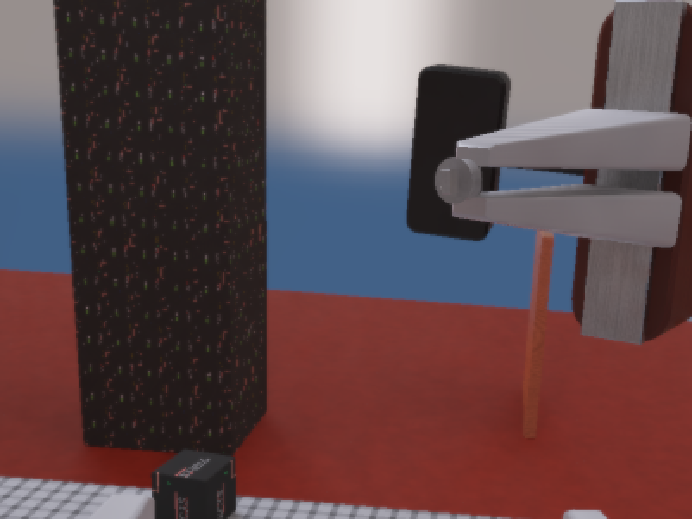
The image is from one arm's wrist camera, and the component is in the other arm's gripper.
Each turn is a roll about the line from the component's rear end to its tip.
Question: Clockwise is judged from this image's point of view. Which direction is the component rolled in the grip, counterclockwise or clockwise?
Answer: counterclockwise

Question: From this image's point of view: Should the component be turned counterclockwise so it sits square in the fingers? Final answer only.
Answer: no
